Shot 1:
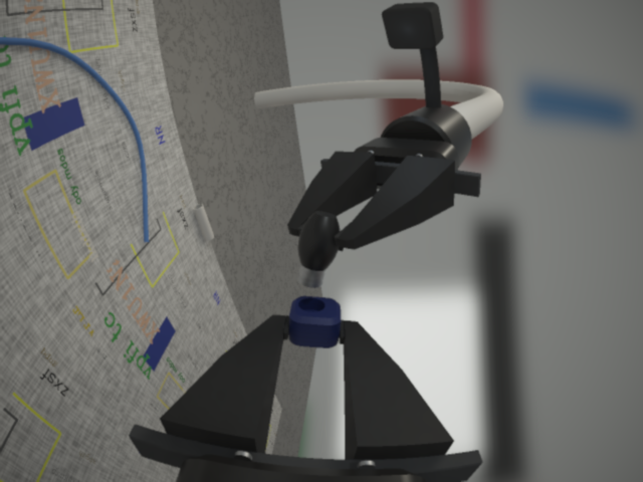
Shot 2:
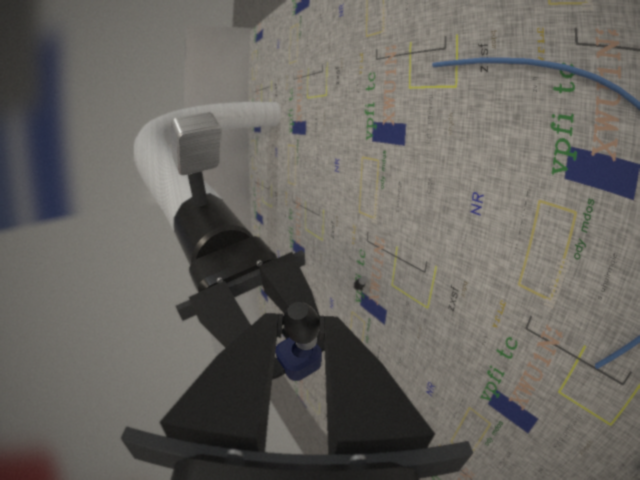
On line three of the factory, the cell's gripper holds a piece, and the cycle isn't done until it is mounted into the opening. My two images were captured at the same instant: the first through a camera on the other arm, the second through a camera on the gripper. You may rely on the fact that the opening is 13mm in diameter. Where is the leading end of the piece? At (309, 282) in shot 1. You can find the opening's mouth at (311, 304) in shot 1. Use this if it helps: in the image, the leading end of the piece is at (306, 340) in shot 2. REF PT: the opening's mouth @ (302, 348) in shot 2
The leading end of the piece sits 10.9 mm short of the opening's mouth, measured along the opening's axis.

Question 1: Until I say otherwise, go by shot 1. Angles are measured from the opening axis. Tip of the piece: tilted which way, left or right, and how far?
9° to the left
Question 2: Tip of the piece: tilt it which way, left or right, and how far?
9° to the right
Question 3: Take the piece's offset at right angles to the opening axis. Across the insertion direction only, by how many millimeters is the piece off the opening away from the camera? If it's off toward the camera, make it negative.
+3 mm
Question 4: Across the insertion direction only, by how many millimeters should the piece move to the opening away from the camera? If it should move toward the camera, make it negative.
-3 mm
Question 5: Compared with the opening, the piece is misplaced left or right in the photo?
Left
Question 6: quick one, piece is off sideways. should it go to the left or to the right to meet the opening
to the right
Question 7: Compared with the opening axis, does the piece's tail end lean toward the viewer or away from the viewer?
away
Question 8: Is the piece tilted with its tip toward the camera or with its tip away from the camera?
It's tilted 3° with its tip toward the camera.
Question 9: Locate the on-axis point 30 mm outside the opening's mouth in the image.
(315, 246)
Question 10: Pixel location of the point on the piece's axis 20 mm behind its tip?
(319, 242)
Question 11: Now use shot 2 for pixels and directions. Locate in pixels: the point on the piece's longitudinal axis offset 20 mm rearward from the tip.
(301, 324)
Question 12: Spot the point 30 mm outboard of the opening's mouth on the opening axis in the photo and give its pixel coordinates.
(299, 319)
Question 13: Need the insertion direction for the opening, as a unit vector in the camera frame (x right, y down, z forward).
[-0.02, 0.79, 0.62]
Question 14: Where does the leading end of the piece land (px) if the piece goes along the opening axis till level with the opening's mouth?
(307, 350)
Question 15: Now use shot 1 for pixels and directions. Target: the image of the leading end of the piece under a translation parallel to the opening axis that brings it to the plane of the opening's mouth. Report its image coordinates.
(308, 301)
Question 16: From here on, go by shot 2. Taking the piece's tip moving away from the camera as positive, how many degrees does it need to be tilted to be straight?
-7°
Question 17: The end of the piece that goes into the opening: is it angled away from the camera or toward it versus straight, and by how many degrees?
Away from the camera, 7°
